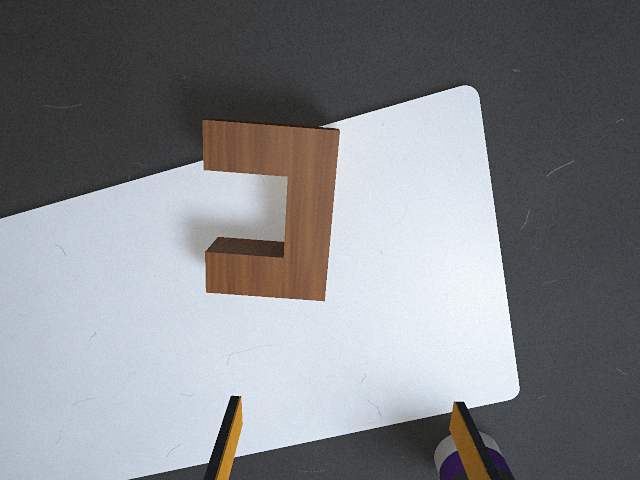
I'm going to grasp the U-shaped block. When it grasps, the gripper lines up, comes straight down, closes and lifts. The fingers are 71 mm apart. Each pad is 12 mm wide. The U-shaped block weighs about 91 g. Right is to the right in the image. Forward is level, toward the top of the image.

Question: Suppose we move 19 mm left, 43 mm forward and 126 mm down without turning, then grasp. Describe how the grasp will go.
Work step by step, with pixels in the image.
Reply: Open fingertips: [247, 203] and [363, 205]
Their height above the table: 11 mm
Way in: clear.
The fingers overlap it by 18 mm from their tips.
Width at the pads: 26 mm
Once gripped, the pads press on it head-on.
Weight: about 91 g
Center of mass: [281, 211], 18 mm horizontally from the middle of where it's gripped
The pads can hold that.
Answer: It's held firmly, and lifts cleanly.
